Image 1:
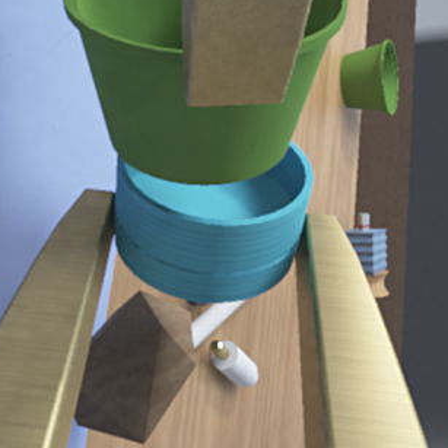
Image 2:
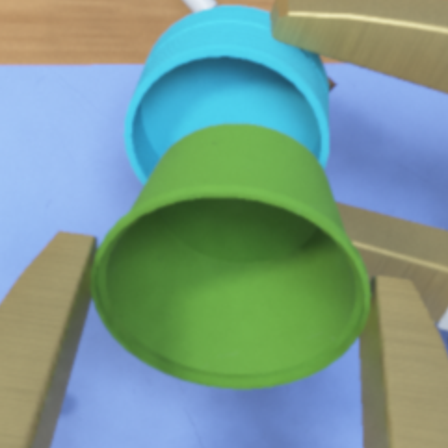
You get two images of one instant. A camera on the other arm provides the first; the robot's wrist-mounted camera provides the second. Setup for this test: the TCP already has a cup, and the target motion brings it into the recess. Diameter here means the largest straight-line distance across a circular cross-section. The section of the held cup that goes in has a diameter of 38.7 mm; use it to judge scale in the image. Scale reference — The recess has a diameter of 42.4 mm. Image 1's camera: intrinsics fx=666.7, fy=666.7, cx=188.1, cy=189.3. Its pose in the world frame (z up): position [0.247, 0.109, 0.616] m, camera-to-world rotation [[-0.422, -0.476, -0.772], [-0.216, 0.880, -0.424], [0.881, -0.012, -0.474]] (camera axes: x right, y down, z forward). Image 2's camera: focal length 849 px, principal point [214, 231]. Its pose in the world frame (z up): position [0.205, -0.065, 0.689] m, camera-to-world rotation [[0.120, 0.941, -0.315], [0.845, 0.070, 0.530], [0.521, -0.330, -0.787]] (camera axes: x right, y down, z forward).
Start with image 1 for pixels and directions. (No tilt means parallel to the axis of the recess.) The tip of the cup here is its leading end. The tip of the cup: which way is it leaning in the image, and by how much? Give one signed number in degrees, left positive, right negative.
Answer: -4°

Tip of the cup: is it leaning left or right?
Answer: Right.
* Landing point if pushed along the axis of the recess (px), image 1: [194, 174]
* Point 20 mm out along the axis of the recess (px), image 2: [216, 194]
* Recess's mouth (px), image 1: [215, 162]

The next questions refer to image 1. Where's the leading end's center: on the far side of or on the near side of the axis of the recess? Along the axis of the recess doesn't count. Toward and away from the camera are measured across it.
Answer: Near side

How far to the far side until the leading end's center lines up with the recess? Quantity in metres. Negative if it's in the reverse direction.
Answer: 0.0062
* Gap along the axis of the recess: 0.0117 m
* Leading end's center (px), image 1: [199, 130]
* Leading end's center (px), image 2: [240, 197]
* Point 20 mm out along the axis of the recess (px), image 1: [226, 85]
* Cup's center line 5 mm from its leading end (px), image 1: [200, 110]
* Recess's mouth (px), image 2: [225, 143]
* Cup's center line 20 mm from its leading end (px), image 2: [233, 260]
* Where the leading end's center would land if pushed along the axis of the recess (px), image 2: [244, 168]

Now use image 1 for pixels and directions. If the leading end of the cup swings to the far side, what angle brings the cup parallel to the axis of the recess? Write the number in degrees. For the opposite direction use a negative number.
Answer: -2

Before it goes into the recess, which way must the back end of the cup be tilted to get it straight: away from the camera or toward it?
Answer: The back end must be tilted 2° away from the camera.
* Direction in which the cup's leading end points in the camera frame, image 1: [-0.03, 0.78, 0.62]
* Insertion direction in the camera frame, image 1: [-0.09, 0.80, 0.59]

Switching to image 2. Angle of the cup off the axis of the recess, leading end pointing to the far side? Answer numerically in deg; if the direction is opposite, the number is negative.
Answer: -4

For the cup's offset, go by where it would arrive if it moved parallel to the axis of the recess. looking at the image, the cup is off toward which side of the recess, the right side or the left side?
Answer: the right side

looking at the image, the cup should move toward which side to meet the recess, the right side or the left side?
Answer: the left side
